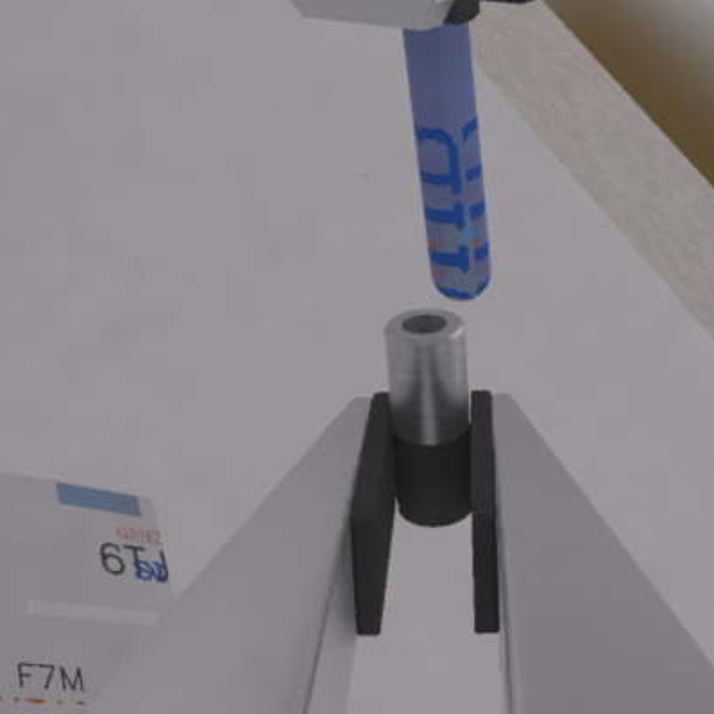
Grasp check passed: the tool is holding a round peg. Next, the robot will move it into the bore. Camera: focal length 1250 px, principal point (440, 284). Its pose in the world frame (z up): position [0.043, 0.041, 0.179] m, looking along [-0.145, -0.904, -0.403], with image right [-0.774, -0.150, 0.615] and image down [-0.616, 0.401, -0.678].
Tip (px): (463, 297)
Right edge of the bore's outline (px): (447, 322)
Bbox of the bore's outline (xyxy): [401, 314, 447, 334]
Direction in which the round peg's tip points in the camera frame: [0.10, 0.89, 0.45]
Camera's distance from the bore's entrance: 14.0 cm
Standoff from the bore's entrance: 21 mm
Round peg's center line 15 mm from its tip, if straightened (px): (454, 102)
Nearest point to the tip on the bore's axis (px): (412, 141)
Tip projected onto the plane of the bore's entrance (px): (475, 534)
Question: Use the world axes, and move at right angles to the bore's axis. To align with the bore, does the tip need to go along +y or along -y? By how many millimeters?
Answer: 40 mm -y
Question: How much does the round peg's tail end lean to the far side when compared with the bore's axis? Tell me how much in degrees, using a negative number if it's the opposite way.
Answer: -4
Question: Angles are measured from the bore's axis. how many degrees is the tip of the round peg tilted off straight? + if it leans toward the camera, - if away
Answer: -4°
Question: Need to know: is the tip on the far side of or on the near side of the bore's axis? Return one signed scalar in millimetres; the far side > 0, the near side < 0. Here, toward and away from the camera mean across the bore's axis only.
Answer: -41
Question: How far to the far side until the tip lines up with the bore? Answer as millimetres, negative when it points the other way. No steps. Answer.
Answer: 41
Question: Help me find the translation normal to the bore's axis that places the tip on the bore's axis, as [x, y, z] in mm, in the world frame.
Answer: [8.1, -39.6, -7.2]
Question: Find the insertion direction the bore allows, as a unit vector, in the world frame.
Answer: [-0.66, 0.00, -0.75]
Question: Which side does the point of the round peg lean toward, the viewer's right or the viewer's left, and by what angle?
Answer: The viewer's right, 3°
